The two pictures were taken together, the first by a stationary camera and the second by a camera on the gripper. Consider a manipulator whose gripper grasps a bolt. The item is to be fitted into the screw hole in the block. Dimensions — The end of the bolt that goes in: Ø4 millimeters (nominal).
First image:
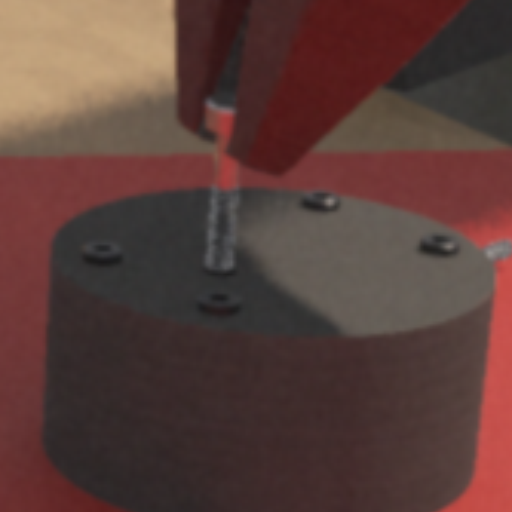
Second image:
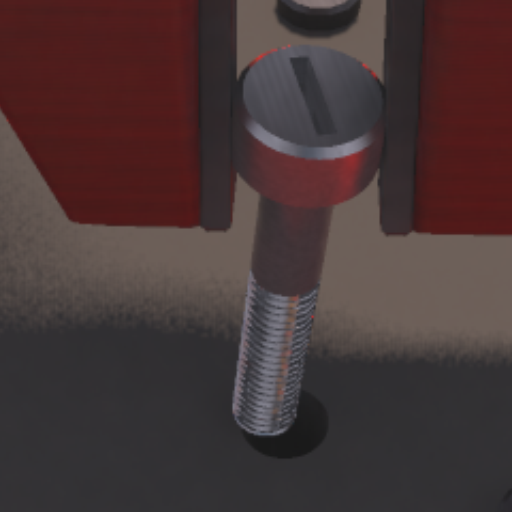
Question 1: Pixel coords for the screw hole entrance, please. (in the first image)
(219, 270)
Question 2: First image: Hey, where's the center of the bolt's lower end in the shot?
(219, 266)
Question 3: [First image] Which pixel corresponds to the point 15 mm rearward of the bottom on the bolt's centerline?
(226, 176)
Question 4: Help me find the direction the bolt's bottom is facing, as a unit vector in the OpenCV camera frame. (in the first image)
[-0.03, 0.88, 0.46]
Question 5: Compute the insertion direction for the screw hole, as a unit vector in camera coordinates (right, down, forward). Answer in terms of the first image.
[-0.04, 0.93, 0.38]
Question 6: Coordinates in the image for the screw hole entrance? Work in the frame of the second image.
(284, 422)
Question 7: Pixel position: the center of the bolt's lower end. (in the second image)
(264, 410)
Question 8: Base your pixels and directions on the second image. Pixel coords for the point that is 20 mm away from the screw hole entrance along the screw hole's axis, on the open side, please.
(287, 193)
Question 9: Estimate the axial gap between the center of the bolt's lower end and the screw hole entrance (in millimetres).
0.3
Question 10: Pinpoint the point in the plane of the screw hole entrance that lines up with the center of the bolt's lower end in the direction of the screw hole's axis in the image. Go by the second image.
(264, 414)
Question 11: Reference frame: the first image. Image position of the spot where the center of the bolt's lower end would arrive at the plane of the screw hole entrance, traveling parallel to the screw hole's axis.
(219, 267)
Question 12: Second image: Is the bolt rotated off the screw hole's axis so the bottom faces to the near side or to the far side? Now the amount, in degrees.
2° to the far side
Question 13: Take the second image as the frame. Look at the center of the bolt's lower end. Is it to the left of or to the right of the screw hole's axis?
Left
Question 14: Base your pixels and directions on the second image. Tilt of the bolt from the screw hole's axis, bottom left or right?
Left
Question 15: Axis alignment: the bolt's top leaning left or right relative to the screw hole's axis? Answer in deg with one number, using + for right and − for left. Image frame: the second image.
5
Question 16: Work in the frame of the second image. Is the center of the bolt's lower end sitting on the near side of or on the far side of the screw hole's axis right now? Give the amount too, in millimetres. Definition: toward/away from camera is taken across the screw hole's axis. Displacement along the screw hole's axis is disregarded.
0.6 mm to the far side
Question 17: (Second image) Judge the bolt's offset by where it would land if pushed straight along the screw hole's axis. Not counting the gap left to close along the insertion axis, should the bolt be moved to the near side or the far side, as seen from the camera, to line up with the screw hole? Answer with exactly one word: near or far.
near
